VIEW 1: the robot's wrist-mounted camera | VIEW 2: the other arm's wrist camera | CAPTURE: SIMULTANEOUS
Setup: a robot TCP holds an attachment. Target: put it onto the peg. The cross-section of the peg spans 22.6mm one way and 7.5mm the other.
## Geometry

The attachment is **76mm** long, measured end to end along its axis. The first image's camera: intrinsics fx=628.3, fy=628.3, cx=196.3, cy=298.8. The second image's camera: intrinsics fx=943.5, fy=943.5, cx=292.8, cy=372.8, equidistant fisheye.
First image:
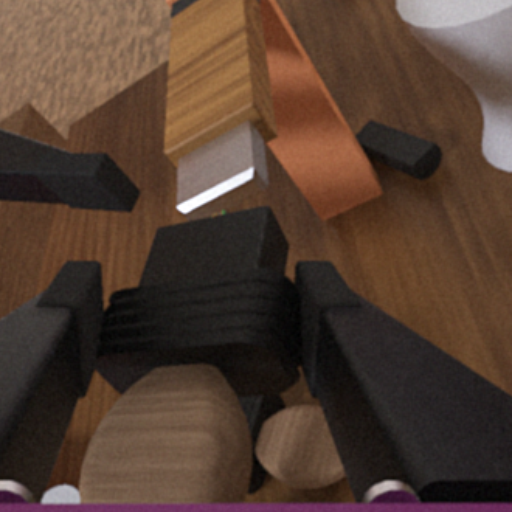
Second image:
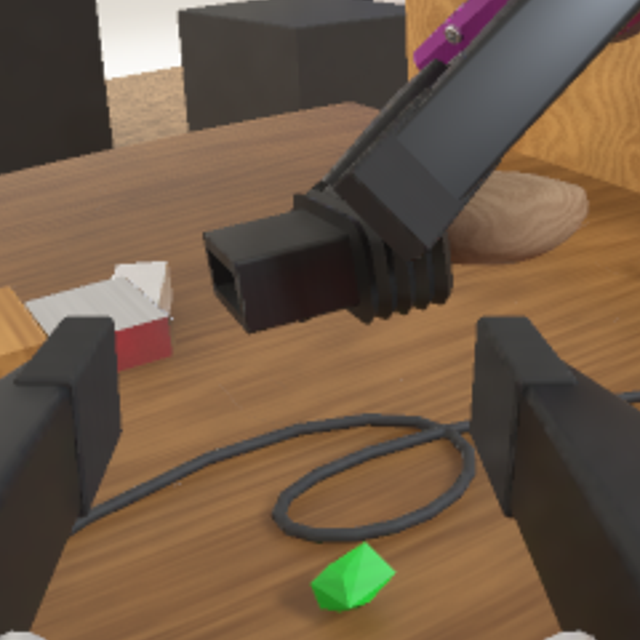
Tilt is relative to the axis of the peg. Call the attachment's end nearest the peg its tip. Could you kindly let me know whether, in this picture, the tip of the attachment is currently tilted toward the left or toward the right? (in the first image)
The tip is tilted toward the right.

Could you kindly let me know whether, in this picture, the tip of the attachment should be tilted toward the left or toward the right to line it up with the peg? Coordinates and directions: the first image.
The tip should be tilted toward the left.

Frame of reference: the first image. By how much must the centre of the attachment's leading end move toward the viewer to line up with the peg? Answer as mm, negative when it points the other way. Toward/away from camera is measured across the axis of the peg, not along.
-2

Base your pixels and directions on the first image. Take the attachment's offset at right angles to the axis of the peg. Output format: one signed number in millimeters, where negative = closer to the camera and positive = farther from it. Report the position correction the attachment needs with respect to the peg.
2

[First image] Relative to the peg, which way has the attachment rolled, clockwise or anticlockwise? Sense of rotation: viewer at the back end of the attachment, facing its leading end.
Clockwise

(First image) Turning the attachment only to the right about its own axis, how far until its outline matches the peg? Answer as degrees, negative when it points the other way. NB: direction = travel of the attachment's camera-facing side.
-8

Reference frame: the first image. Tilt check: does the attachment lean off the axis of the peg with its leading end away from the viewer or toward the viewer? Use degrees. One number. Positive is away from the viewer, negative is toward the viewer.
-2

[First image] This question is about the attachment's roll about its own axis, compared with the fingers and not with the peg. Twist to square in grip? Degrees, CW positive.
+26°

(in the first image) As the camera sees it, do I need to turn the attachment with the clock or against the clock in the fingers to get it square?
with

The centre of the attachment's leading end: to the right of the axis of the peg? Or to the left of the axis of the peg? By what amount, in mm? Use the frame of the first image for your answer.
0 mm
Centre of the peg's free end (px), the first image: (222, 201)
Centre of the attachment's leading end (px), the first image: (222, 236)
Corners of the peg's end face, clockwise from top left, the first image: (184, 212), (251, 177), (261, 190), (194, 223)
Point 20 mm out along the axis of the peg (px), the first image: (224, 259)
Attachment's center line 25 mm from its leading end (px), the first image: (200, 323)
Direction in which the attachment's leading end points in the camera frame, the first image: [0.20, -0.78, 0.59]
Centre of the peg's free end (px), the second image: (154, 311)
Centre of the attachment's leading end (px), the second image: (223, 280)
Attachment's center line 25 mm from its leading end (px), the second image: (347, 249)
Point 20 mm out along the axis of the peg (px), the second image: (251, 284)
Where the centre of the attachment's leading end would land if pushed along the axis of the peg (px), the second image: (150, 300)
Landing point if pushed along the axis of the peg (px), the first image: (220, 194)
